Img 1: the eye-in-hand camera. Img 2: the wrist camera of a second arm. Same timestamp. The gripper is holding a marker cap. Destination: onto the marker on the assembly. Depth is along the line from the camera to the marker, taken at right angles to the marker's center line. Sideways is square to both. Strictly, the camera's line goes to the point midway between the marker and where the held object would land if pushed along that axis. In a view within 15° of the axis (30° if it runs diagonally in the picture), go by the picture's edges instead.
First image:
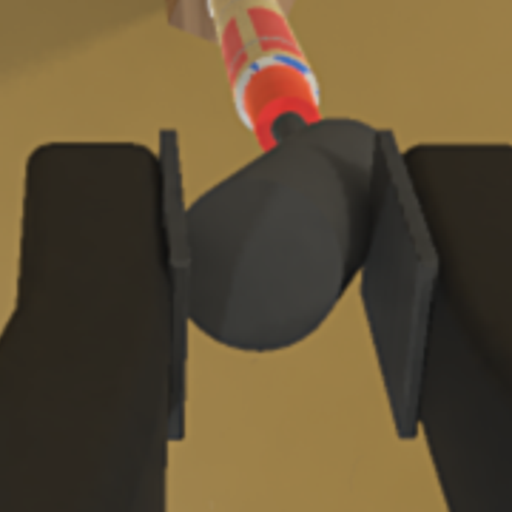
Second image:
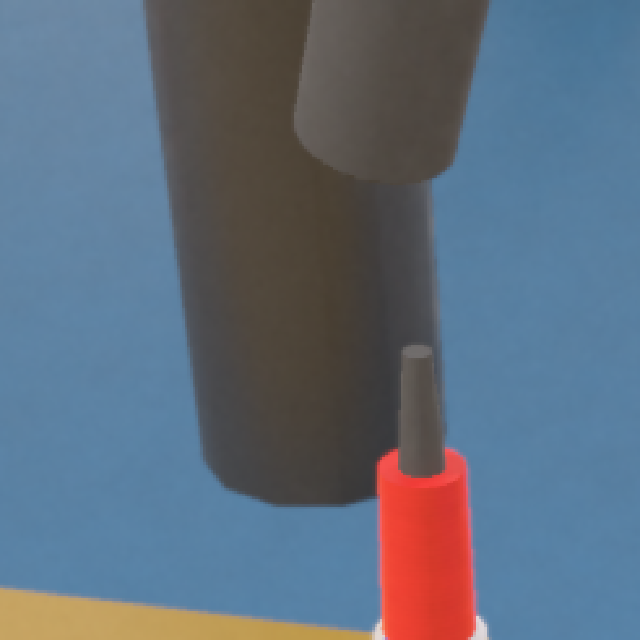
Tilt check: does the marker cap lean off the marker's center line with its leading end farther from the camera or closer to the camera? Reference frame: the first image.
farther
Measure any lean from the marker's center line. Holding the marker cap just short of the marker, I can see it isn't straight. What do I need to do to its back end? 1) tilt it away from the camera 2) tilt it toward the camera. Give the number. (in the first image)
1
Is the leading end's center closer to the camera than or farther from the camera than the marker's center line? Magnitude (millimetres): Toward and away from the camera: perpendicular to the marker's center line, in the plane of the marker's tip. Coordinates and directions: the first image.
1 mm closer
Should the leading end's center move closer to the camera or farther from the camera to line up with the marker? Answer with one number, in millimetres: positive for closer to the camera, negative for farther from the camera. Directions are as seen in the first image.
-1
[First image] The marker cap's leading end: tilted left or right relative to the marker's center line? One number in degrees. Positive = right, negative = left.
11
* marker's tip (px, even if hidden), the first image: (298, 152)
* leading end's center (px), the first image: (338, 183)
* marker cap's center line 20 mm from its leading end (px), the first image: (288, 232)
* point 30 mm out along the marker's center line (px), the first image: (342, 270)
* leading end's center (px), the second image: (374, 139)
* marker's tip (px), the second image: (417, 351)
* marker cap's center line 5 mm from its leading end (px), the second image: (389, 64)
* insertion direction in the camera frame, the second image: [-0.02, 0.82, 0.57]
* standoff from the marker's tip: 14 mm
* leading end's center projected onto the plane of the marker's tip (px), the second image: (386, 357)
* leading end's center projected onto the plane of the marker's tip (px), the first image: (318, 137)
